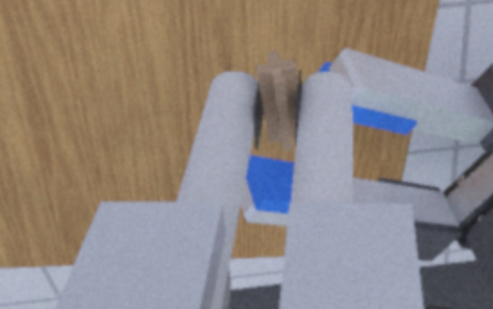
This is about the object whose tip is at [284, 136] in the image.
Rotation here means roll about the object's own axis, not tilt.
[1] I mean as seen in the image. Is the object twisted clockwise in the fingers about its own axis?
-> No

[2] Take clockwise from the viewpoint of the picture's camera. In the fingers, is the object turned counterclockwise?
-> Yes

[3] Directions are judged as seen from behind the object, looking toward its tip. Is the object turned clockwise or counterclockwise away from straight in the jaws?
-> Counterclockwise
